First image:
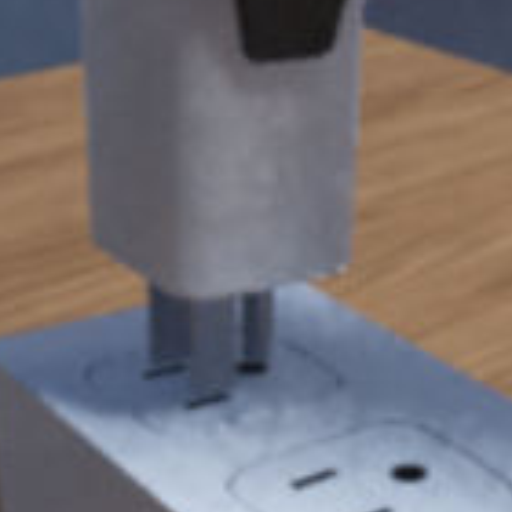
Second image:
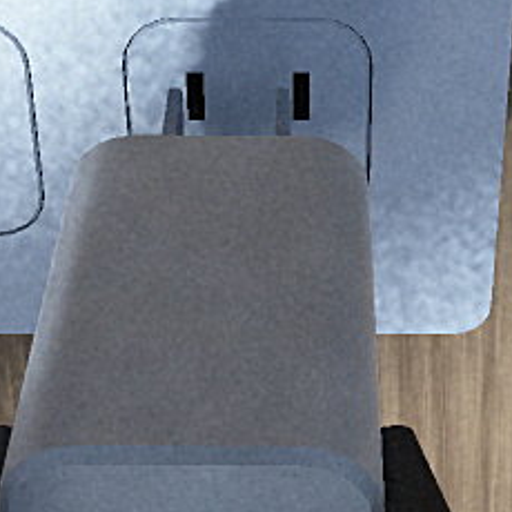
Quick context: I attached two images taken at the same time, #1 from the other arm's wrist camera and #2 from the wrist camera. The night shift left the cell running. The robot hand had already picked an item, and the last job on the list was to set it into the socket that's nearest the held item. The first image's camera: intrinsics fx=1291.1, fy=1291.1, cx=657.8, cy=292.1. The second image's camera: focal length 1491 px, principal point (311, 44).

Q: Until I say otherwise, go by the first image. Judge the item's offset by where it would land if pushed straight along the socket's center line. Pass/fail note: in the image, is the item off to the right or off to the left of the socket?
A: Off to the right
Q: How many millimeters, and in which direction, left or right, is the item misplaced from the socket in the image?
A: 1.0 mm, right
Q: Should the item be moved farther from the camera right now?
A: Yes
